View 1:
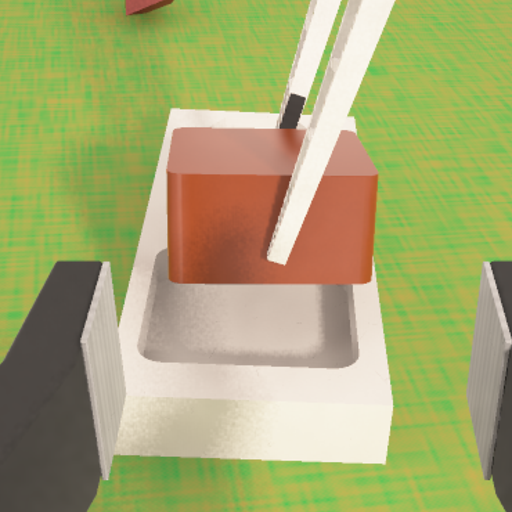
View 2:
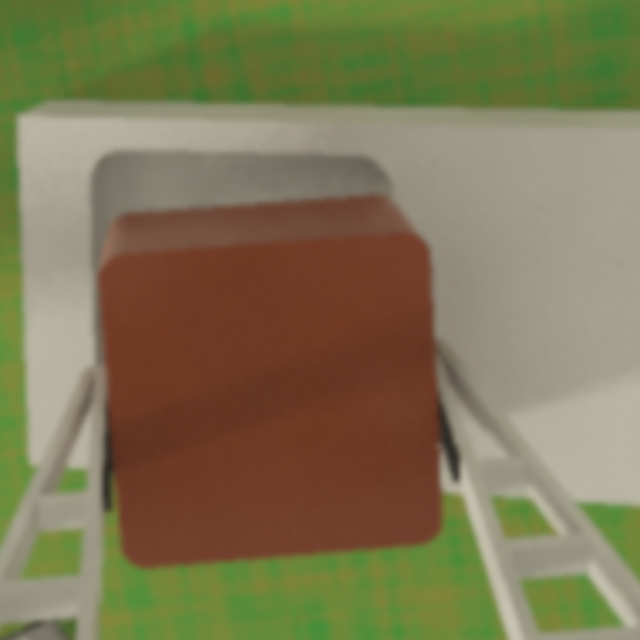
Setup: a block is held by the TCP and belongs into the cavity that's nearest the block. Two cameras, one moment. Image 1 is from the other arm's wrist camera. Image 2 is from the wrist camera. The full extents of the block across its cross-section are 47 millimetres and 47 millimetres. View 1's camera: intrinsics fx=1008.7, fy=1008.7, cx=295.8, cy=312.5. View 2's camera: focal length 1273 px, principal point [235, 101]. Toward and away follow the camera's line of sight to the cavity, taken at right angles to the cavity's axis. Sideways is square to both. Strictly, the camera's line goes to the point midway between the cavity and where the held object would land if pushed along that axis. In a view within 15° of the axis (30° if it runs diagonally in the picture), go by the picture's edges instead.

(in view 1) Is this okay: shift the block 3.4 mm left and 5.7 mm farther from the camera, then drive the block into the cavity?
No. That move goes the wrong way. Tilt the block's tail end 12 deg closer to the camera, pivoting on its leading end. Twist it 3 deg clockwise, as seen from its tail end. Shift the block 3.4 mm left and 5.7 mm closer to the camera. Then push it straight in.
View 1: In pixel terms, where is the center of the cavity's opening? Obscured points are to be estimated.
[251, 302]
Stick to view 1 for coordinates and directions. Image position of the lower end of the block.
[266, 250]
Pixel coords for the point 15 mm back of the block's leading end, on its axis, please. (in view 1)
[267, 192]
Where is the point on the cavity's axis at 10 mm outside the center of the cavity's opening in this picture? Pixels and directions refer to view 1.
[252, 268]
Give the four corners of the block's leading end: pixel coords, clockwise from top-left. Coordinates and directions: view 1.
[174, 221], [348, 222], [374, 284], [167, 284]
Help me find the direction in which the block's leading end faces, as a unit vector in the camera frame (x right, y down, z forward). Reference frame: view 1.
[-0.03, 0.92, 0.38]
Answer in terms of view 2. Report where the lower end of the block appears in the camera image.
[262, 344]
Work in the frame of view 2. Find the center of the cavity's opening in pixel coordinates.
[239, 300]
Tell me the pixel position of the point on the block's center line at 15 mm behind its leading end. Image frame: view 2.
[269, 377]
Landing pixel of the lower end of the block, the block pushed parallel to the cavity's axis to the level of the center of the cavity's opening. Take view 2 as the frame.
[272, 320]
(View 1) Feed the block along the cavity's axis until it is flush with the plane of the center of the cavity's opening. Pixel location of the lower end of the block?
[264, 290]
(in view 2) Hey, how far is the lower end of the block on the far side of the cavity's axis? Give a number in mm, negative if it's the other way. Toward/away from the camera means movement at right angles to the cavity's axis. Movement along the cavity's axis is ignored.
0.7
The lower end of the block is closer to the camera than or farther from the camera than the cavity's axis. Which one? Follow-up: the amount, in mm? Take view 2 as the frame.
0.7 mm farther
